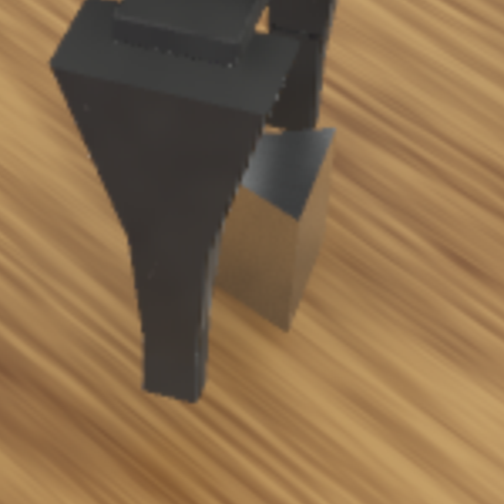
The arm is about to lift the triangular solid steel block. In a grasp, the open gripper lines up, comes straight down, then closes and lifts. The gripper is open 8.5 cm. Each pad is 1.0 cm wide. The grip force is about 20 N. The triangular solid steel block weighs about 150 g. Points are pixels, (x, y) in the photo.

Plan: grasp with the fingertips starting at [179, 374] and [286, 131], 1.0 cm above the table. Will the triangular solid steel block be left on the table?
No.
